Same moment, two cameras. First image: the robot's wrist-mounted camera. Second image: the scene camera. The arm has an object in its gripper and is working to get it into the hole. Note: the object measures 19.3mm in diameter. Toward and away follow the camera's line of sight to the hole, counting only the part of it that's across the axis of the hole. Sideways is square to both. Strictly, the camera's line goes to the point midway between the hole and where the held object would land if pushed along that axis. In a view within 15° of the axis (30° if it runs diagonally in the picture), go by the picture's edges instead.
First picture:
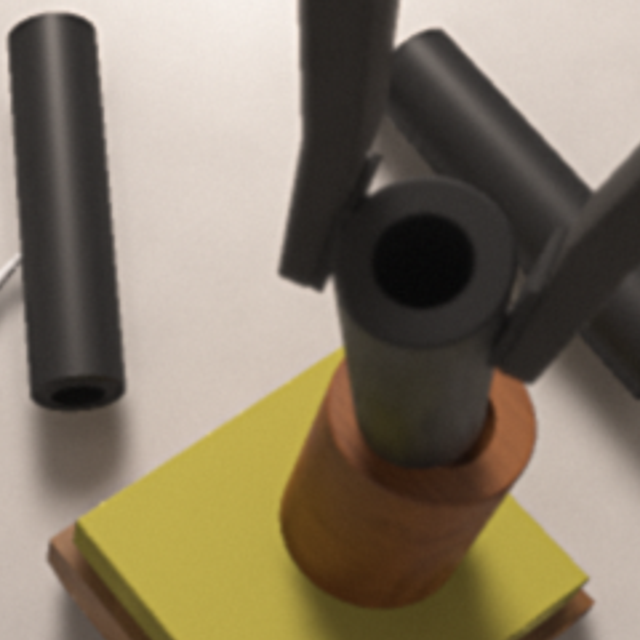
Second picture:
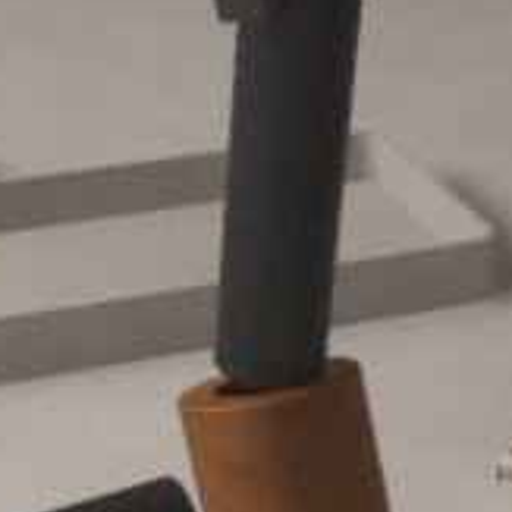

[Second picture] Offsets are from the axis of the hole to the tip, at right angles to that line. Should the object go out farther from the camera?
Yes
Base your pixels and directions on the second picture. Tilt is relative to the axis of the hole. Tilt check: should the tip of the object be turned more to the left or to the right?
right
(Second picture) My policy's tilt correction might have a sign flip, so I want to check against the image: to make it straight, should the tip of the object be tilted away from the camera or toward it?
The tip should be tilted toward the camera.
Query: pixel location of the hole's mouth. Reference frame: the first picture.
(432,412)
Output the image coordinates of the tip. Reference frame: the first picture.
(418,407)
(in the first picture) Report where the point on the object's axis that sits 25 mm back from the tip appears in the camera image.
(420,372)
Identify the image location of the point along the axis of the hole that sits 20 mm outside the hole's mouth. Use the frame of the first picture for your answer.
(469,346)
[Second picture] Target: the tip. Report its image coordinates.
(269,362)
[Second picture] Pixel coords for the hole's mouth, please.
(268,381)
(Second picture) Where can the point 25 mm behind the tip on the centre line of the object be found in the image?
(281,230)
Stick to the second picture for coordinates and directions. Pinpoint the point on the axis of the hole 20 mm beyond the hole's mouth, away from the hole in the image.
(244,269)
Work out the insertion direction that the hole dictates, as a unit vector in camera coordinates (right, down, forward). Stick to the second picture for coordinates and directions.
[0.17, 0.95, 0.26]
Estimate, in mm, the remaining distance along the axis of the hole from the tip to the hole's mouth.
3.9 mm
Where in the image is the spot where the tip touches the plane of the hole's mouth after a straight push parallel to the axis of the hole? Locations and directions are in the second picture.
(274,384)
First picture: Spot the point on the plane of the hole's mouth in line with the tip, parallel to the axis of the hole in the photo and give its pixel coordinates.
(412,419)
